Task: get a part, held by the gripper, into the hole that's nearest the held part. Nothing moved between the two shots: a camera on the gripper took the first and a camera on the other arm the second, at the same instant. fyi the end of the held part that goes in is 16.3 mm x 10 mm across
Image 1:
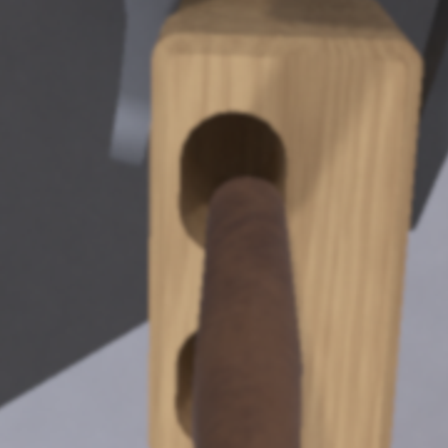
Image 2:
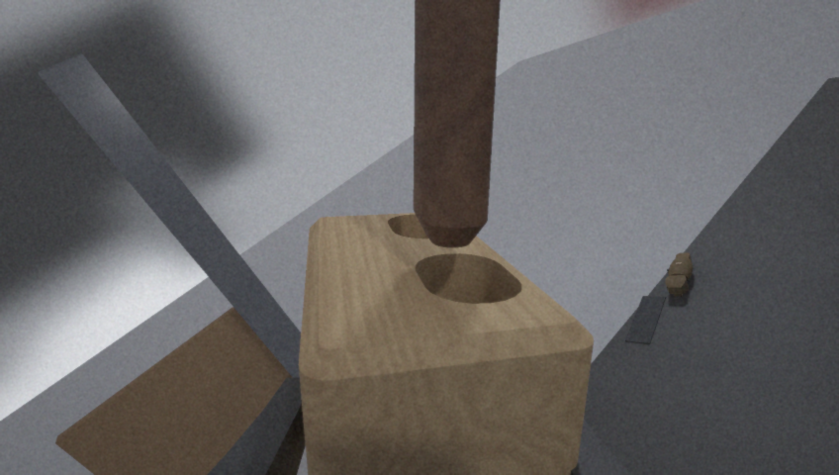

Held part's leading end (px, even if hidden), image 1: (245, 226)
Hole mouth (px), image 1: (232, 185)
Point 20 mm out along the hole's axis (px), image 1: (232, 239)
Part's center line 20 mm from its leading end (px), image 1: (246, 287)
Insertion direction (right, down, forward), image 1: [0.00, -0.28, 0.96]
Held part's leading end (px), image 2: (447, 238)
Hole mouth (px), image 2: (465, 274)
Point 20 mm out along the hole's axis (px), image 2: (470, 143)
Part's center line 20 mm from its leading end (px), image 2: (451, 108)
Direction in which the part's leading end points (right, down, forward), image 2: [-0.01, 0.96, 0.29]
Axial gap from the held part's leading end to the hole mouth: 4.8 mm
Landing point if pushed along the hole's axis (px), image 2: (447, 266)
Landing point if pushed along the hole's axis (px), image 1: (245, 214)
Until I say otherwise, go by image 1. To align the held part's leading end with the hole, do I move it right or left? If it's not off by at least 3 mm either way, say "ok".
ok
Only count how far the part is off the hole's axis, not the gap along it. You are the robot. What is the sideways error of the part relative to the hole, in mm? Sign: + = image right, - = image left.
+1.7 mm
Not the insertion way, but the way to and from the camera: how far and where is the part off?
4.1 mm too far from the camera
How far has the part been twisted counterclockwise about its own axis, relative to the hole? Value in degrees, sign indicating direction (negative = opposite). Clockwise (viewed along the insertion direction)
-1
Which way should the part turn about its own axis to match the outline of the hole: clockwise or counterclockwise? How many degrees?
Counterclockwise, 1°
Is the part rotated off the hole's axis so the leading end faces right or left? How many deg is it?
0°
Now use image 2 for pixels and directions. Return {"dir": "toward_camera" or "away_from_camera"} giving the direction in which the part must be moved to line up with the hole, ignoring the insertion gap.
{"dir": "toward_camera"}
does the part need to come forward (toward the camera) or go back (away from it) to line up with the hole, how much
forward, 3.3 mm
